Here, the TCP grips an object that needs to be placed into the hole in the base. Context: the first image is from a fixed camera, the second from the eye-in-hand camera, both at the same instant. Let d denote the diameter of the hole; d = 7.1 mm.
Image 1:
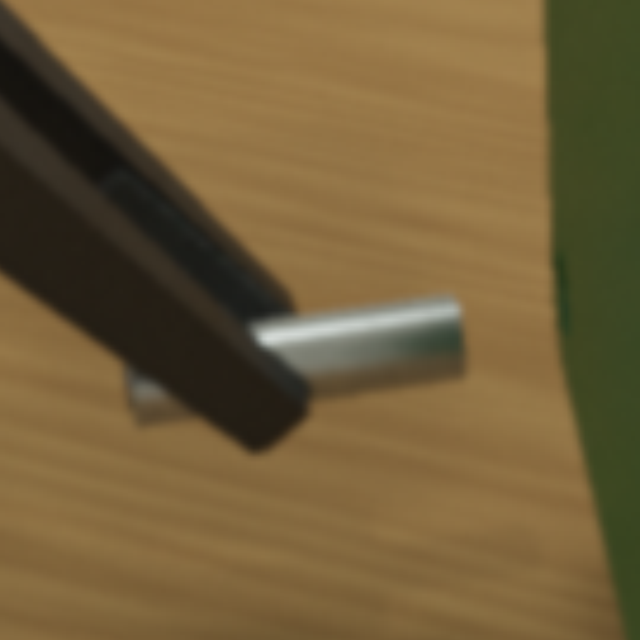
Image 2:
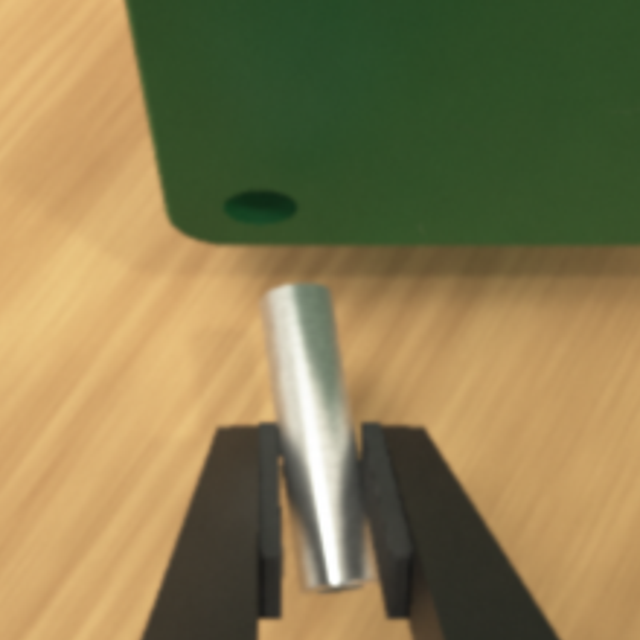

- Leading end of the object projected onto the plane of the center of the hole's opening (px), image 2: (294, 214)
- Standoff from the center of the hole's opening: 8.8 mm
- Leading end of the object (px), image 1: (456, 337)
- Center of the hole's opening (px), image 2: (260, 208)
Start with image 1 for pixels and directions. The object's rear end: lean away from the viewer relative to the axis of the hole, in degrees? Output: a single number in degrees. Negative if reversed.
-6.3
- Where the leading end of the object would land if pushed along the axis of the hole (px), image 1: (568, 328)
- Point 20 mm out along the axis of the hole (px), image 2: (260, 412)
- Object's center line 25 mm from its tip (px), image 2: (337, 574)
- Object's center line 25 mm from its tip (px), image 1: (142, 384)
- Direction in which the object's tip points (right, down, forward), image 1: [0.98, -0.14, 0.10]
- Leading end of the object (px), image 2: (295, 298)
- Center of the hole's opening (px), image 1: (563, 294)
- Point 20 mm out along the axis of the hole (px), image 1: (310, 314)
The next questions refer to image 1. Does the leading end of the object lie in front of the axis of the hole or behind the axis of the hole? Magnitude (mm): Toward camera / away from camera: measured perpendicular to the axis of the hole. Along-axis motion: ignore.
In front, 2.2 mm
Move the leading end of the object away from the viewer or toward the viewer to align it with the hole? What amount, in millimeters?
Away, 2.2 mm
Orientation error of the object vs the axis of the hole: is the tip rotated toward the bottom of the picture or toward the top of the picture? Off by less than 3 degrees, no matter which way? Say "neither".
Up
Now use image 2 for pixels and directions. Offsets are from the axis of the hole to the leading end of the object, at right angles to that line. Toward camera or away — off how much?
1.3 mm away from the camera.
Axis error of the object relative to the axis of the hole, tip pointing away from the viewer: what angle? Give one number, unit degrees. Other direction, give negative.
-0.4
